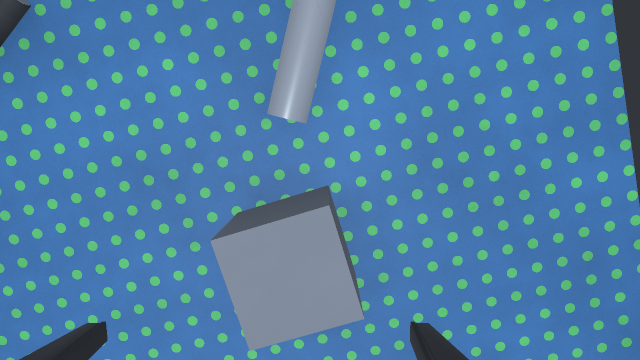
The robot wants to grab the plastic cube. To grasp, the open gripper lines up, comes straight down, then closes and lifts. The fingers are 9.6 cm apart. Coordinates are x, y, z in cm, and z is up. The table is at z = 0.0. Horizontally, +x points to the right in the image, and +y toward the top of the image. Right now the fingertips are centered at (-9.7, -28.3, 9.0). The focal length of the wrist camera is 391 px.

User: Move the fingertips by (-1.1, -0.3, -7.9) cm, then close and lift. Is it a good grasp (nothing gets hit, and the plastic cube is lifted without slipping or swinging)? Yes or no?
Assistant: Yes

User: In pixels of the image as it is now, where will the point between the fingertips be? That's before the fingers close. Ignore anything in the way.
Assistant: (263, 256)

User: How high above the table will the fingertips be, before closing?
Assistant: 1.0 cm
